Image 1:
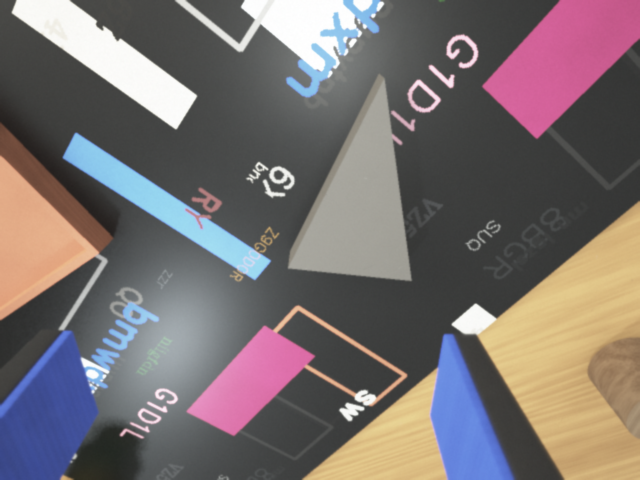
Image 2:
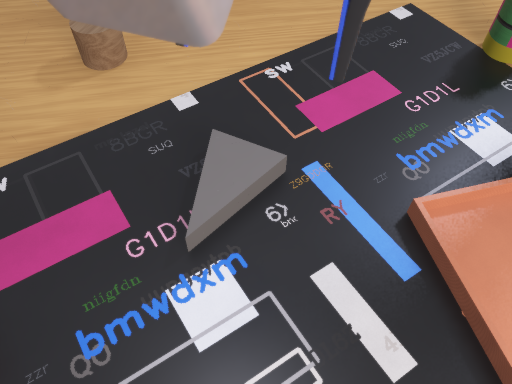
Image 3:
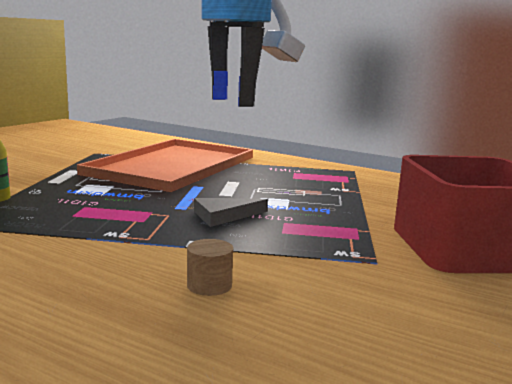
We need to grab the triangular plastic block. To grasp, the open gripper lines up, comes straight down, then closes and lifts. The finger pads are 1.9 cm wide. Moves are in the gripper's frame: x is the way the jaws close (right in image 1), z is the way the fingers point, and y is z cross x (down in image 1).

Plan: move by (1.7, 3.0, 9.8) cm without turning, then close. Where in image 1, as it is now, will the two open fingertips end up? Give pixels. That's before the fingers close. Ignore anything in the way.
(262, 253) and (409, 254)

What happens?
The fingers miss it, and close on air.

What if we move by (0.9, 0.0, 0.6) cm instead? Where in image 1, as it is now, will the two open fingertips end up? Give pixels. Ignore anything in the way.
(149, 348) and (473, 351)

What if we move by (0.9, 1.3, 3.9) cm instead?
(201, 304) and (427, 306)

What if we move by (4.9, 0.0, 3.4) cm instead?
(355, 274) and (604, 276)
